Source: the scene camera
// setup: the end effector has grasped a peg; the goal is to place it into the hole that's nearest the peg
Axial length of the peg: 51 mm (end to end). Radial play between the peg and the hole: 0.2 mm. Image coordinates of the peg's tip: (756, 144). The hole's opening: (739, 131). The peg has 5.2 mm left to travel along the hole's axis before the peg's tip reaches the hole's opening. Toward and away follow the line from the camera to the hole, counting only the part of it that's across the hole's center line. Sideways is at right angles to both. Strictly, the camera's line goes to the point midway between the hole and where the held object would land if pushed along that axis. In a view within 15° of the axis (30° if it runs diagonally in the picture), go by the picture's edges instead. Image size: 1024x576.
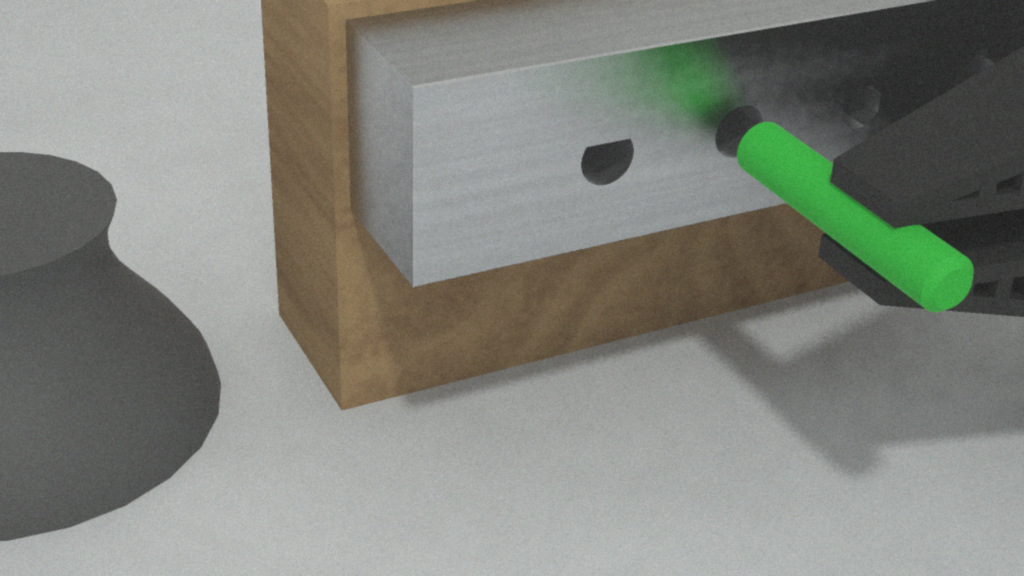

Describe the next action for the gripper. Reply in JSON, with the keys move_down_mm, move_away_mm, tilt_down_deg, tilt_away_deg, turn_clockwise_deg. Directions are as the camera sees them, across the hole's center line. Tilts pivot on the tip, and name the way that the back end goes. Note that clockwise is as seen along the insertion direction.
{"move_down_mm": 0.0, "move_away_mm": 0.1, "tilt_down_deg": 0, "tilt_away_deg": 0, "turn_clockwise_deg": 0}

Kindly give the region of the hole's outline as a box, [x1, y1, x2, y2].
[715, 105, 763, 157]

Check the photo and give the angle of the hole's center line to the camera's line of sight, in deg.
43°

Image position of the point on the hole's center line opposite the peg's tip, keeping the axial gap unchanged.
(756, 144)

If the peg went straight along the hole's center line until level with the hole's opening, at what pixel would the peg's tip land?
(739, 131)

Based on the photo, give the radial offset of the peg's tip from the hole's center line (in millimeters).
0.1 mm
